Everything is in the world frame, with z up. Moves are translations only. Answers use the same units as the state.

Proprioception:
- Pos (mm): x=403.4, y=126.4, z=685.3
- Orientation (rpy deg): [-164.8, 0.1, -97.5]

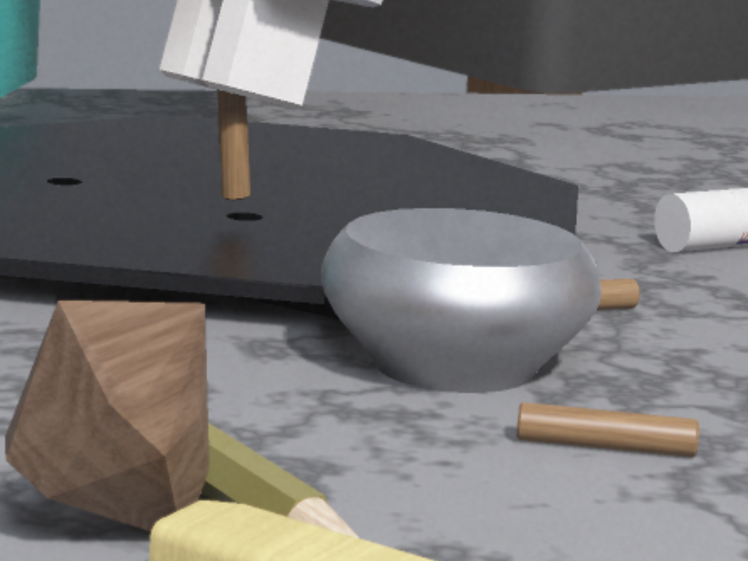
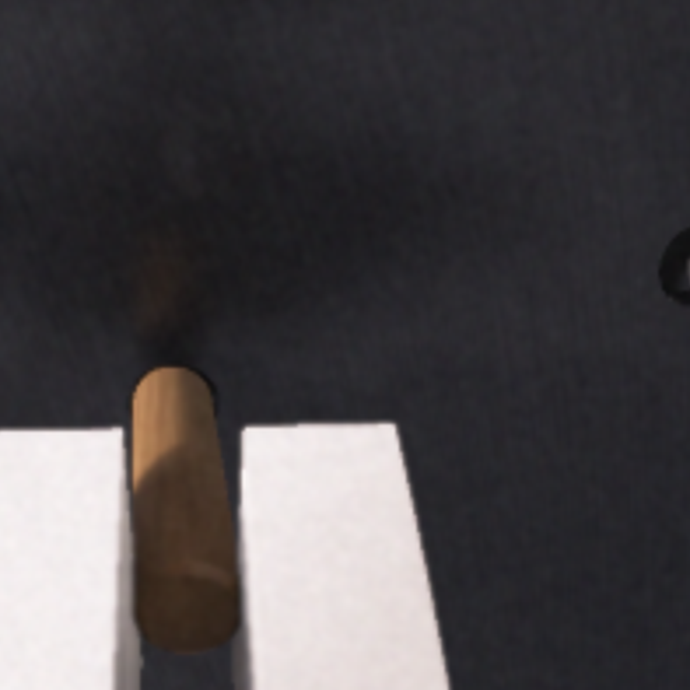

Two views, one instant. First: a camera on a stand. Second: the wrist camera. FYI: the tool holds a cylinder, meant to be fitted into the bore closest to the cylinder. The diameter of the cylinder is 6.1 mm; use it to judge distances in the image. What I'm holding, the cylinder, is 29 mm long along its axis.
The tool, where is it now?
x=403.4, y=126.4, z=685.3

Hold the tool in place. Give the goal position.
x=403.4, y=126.4, z=685.3

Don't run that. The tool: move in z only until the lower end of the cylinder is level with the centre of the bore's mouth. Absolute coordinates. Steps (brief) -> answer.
Now at x=403.4, y=126.4, z=685.3
Move by x=0.0, y=0.0, z=-4.6
x: 403.4 + 0.0 = 403.4
y: 126.4 + 0.0 = 126.4
z: 685.3 - 4.6 = 680.7
=> x=403.4, y=126.4, z=680.7

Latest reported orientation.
[-164.8, 0.1, -97.5]
